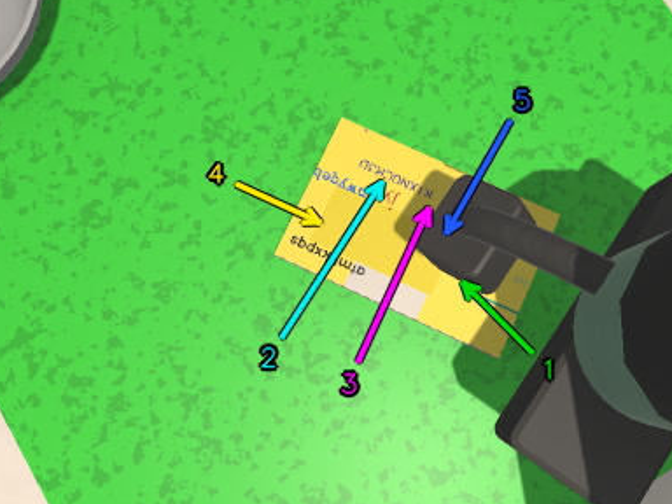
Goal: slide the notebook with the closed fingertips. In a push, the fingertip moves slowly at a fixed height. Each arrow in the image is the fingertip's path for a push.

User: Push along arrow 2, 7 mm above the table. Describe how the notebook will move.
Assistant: It slides, and turns clockwise by about 40° (seen from above).
